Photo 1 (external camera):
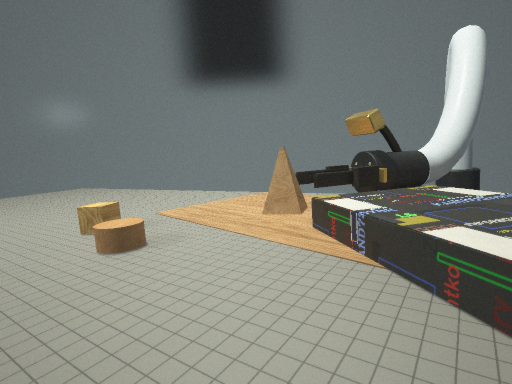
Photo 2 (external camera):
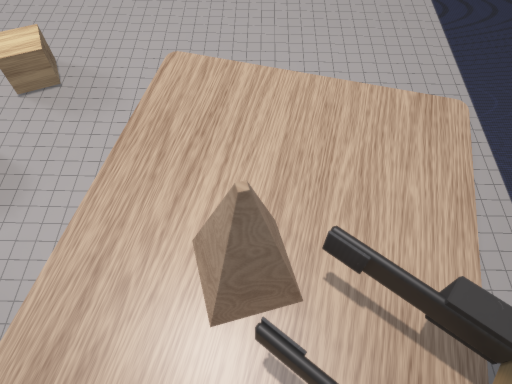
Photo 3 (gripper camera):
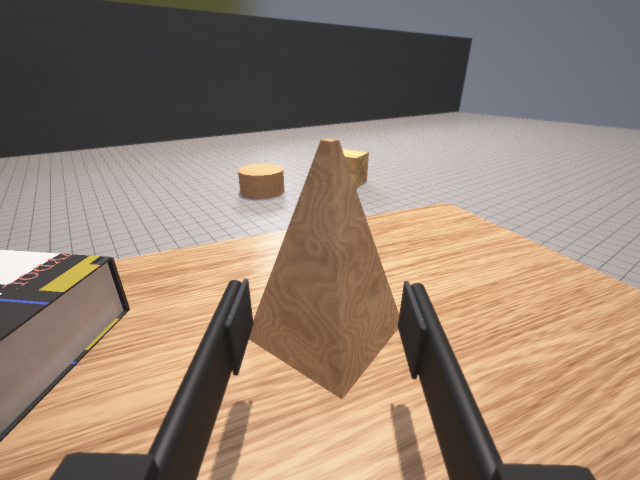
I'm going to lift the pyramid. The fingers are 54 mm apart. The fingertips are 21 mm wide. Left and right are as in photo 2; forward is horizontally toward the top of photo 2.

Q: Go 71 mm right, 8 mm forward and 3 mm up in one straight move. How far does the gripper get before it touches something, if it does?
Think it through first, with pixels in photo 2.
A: Path of the gripper's tip: (295, 278) to (433, 262)
Height above the table: 44 mm to 47 mm
Nothing is in the way.
Answer: All the way
